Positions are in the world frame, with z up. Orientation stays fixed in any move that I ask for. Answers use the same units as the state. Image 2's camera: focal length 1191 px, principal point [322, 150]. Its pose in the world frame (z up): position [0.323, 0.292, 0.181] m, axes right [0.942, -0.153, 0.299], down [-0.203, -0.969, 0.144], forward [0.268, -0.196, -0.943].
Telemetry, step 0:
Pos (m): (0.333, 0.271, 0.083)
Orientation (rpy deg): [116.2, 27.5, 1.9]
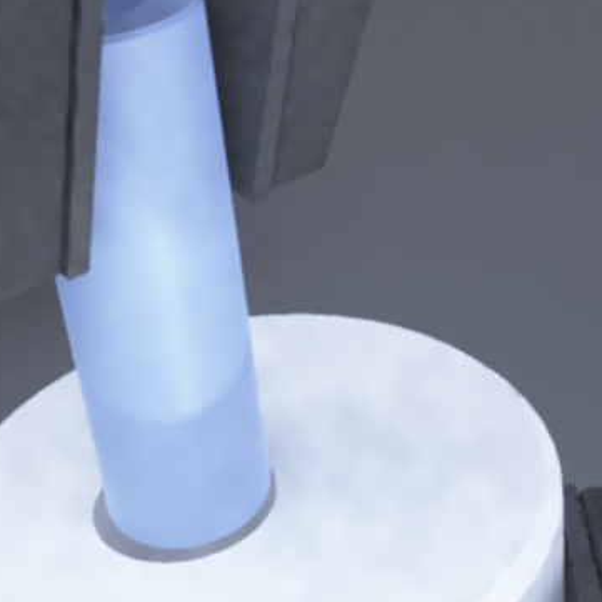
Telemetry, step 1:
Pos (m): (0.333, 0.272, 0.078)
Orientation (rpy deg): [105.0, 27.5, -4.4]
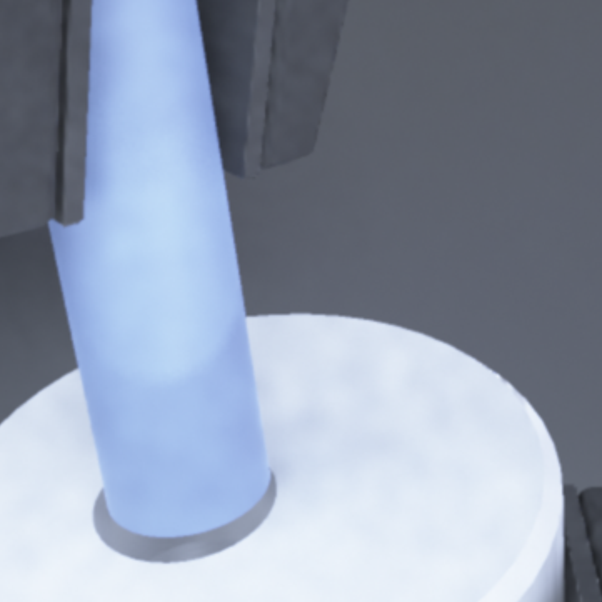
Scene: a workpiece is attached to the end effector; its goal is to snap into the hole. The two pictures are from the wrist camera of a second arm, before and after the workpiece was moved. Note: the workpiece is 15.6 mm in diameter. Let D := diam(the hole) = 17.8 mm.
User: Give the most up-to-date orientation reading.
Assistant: [105.0, 27.5, -4.4]
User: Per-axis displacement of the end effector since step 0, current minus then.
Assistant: (0.000, 0.001, -0.005)
